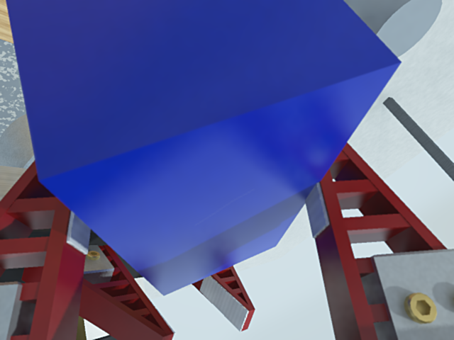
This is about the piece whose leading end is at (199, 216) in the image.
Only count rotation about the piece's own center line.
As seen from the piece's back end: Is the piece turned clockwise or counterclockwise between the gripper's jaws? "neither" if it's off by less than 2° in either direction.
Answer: Counterclockwise
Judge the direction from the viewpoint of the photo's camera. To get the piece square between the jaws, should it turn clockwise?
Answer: Yes
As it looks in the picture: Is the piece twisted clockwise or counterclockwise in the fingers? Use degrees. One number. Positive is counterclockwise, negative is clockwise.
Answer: 19
